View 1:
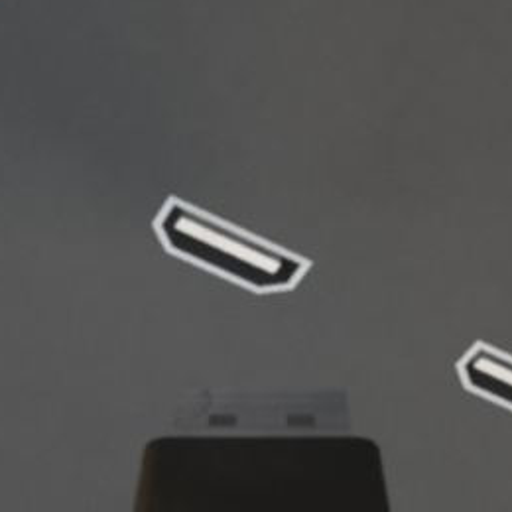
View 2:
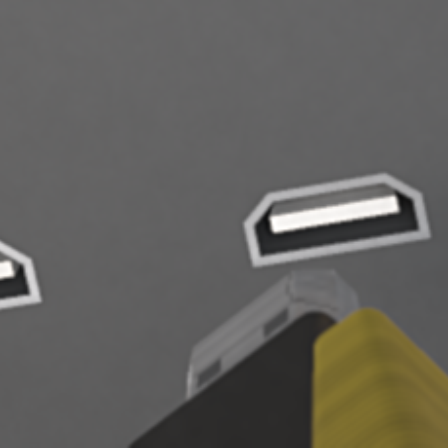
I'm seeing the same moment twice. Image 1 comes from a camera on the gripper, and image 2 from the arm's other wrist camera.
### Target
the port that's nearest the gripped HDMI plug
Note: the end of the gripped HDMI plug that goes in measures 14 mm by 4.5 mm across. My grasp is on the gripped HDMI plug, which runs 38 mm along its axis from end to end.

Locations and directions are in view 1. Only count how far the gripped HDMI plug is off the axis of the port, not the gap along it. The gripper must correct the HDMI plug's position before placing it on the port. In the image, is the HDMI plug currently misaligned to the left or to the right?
To the right
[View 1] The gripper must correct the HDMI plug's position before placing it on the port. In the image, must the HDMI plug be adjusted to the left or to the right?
To the left
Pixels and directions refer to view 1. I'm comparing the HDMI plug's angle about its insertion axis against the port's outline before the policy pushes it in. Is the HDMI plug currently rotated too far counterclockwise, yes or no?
Yes.
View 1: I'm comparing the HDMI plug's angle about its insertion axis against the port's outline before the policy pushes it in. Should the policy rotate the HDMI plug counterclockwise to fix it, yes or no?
No.
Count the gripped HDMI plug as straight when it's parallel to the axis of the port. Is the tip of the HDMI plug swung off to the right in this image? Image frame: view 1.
No.
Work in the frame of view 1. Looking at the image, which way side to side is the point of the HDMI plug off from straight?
Left
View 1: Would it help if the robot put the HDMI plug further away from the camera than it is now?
No
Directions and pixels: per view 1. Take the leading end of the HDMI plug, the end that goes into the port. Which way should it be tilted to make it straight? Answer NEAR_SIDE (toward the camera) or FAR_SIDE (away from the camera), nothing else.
NEAR_SIDE
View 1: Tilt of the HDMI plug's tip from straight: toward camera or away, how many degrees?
Away, 12°
